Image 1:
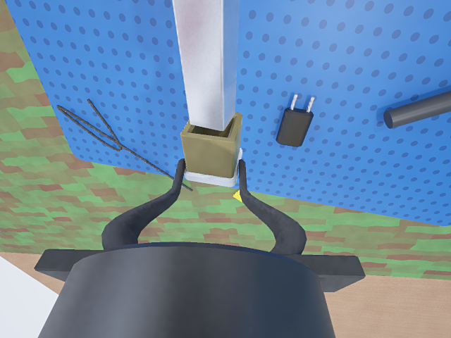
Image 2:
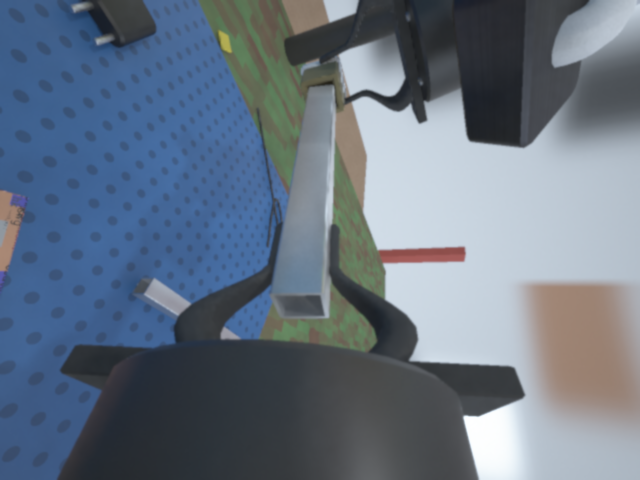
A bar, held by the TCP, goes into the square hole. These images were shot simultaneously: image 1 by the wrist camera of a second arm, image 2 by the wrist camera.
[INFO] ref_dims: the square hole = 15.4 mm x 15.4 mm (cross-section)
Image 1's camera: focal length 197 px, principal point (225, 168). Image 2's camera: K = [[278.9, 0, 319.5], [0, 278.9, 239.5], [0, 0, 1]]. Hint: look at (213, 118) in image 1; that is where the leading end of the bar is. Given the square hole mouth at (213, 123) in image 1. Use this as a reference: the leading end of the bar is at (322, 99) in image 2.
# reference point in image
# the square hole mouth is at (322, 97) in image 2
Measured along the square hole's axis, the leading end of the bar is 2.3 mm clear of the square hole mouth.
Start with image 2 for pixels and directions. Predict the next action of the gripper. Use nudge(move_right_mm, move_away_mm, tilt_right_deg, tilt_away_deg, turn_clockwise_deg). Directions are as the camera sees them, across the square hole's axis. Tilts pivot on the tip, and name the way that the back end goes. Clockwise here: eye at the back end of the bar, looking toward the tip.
nudge(0.1, -0.1, 0, 0, -9)
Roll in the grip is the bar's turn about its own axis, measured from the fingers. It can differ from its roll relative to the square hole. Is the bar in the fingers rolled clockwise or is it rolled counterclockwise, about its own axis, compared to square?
counterclockwise
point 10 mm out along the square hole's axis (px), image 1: (212, 101)
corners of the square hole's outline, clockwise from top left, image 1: (201, 112), (234, 115), (227, 135), (190, 131)
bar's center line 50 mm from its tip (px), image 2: (317, 143)
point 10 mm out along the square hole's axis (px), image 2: (322, 104)
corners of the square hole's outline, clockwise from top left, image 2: (306, 87), (332, 80), (337, 107), (314, 113)
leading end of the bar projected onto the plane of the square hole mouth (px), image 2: (322, 97)
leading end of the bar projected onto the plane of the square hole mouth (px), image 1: (213, 122)
